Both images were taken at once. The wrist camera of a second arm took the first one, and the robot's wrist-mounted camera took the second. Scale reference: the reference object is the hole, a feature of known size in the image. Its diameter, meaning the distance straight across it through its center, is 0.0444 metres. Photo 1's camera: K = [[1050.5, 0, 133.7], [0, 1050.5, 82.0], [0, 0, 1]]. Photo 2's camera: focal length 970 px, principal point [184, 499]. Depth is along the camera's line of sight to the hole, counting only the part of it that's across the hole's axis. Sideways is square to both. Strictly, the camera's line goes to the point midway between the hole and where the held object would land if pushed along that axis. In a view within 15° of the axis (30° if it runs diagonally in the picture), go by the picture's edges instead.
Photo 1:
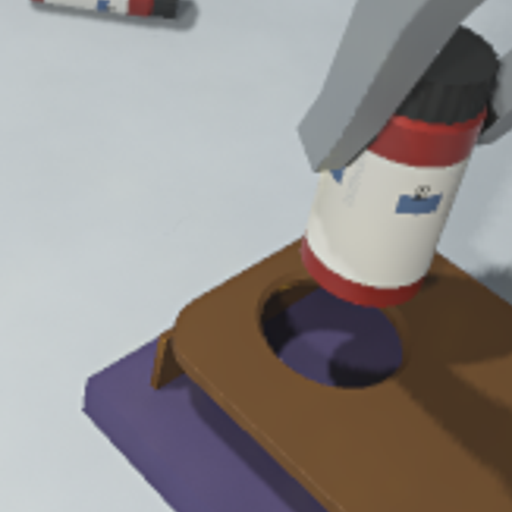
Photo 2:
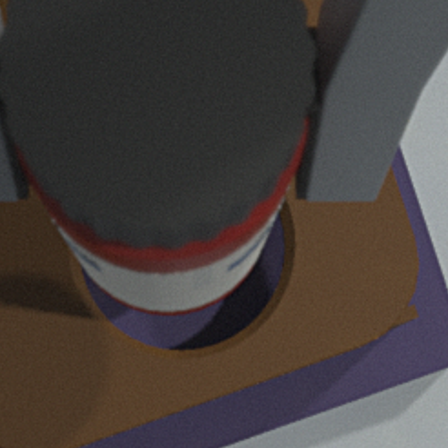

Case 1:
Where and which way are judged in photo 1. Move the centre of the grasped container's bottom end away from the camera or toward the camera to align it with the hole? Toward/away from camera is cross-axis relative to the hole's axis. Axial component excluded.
toward

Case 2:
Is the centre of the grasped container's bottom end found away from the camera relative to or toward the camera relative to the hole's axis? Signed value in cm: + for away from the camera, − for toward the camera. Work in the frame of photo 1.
+0.16

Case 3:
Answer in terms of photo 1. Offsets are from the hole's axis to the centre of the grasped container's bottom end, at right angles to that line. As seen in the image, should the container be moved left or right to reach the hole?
Left

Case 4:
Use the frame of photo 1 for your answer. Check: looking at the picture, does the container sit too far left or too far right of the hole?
Too far right
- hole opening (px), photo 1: [333, 325]
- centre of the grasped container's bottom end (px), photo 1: [360, 266]
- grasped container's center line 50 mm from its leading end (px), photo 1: [404, 131]
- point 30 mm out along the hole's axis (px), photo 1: [356, 254]
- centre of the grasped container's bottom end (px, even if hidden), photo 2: [168, 218]
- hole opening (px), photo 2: [181, 244]
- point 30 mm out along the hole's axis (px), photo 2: [181, 213]
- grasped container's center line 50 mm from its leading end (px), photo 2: [162, 141]
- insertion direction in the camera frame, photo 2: [0.00, -0.07, 1.00]
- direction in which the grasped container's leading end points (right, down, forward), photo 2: [0.00, -0.08, 1.00]
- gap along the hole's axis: 2.50 cm
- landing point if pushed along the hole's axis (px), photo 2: [170, 244]
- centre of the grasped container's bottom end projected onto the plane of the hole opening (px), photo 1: [340, 324]
